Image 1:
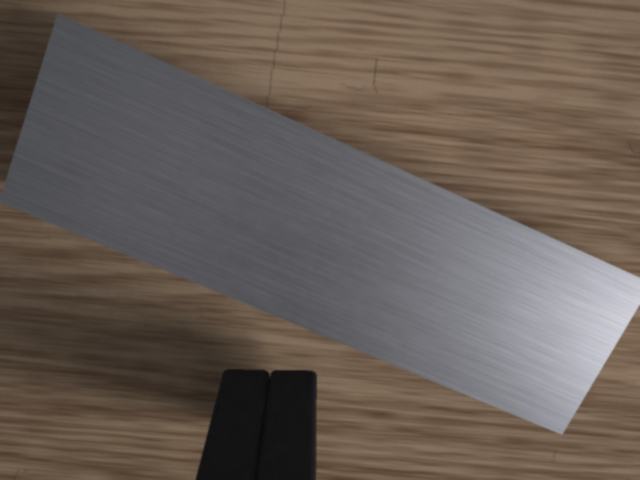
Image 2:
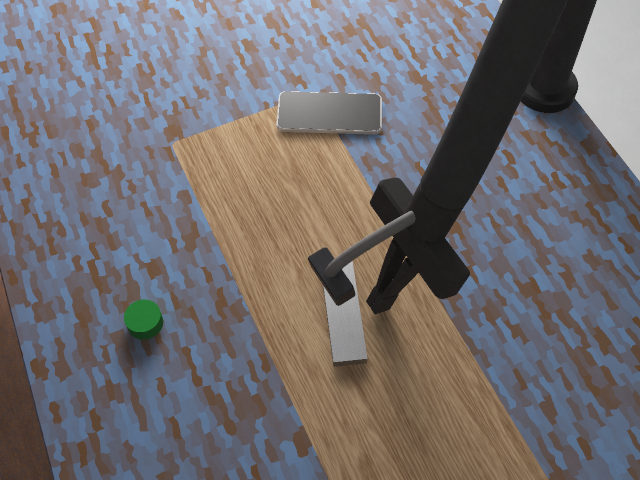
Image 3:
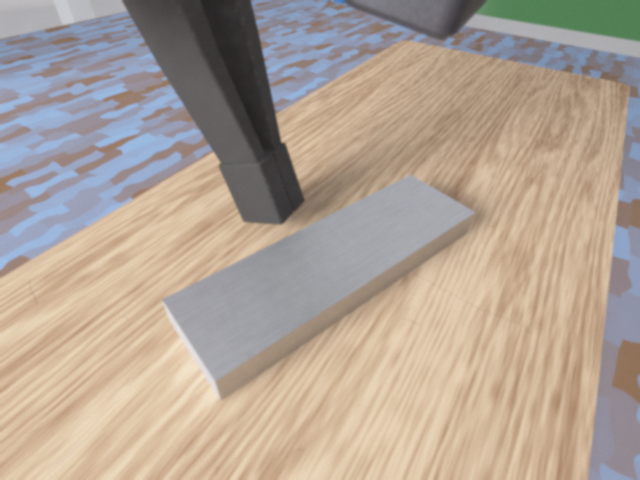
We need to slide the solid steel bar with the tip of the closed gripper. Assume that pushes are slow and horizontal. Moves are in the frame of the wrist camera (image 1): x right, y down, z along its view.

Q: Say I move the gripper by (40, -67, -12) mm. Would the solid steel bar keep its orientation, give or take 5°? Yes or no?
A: No

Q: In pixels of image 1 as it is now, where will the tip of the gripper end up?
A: (443, 124)

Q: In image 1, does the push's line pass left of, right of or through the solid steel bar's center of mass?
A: Right of it
